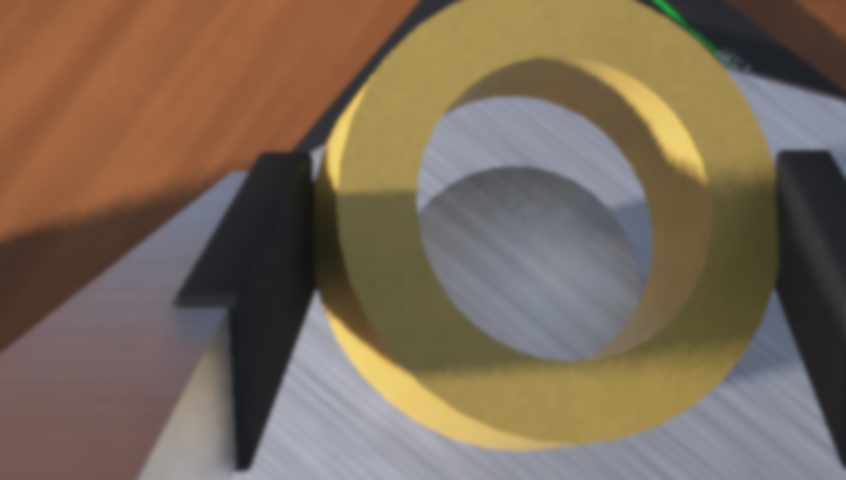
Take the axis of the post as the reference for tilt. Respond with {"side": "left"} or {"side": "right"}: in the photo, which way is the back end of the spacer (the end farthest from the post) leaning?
{"side": "right"}
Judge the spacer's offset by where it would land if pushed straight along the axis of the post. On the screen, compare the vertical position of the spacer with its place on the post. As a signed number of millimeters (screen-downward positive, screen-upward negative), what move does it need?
+3.2 mm
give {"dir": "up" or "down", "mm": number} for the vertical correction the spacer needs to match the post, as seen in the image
{"dir": "down", "mm": 3.2}
